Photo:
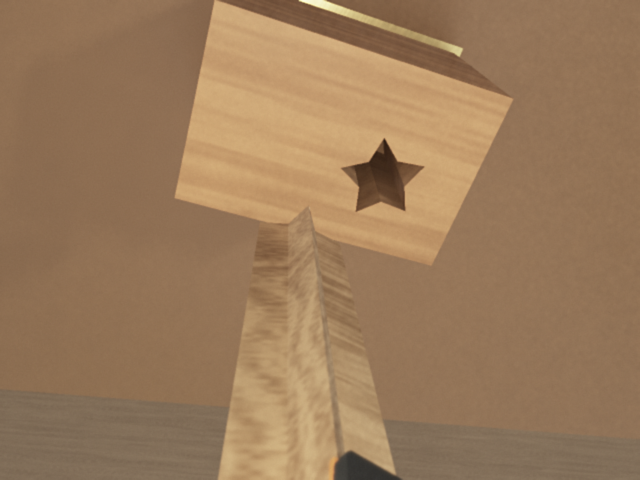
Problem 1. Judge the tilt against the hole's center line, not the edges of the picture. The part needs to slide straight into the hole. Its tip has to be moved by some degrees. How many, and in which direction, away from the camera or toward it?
9 degrees, toward the camera.

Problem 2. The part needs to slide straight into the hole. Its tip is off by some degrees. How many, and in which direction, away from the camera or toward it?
9 degrees, away from the camera.

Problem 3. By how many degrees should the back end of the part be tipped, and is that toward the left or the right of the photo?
3°, toward the left.

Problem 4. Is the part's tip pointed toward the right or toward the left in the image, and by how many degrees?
Toward the left, 3°

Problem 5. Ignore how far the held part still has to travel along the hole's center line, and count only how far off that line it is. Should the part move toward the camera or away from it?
toward

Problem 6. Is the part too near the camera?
No

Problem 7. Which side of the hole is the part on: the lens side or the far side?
the far side

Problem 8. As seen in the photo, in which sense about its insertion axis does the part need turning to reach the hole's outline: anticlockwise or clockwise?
anticlockwise

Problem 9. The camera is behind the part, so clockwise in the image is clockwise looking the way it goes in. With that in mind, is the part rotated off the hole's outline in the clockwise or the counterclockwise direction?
It's rotated off in the clockwise direction.

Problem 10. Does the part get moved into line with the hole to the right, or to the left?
right

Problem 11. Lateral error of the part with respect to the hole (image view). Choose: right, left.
Left

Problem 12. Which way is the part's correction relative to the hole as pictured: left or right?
Right
